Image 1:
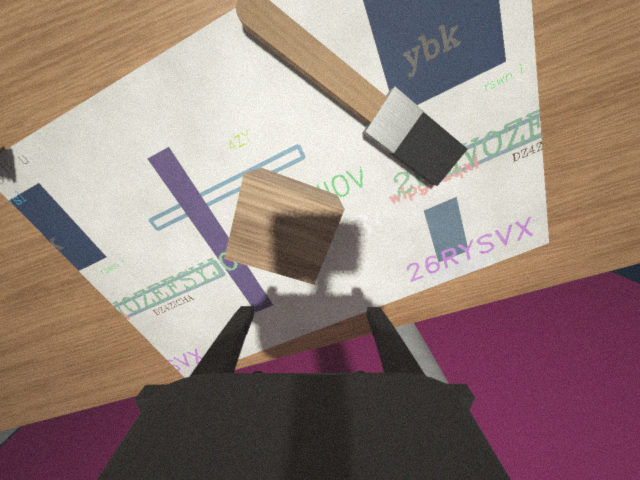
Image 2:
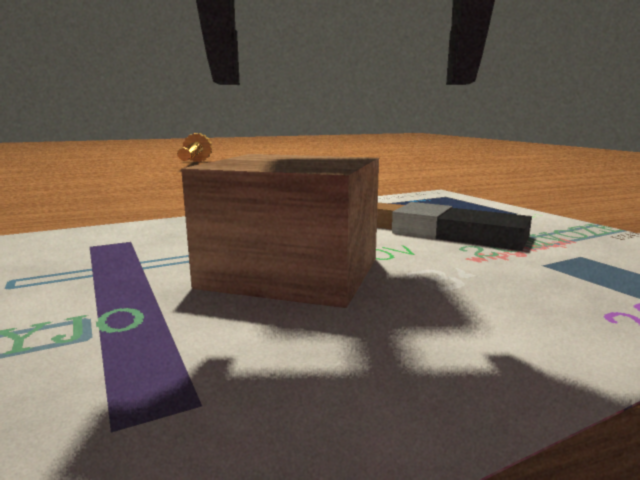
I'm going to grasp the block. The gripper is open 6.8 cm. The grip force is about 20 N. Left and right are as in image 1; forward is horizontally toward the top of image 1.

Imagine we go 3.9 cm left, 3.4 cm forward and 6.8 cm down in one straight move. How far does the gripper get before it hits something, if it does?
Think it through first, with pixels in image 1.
Path of the gripper's tip: (311, 310) to (263, 222)
Height above the table: 7.8 cm to 1.0 cm
After 3.7 cm, a finger hits the block at (237, 262).
Answer: About 3.7 cm
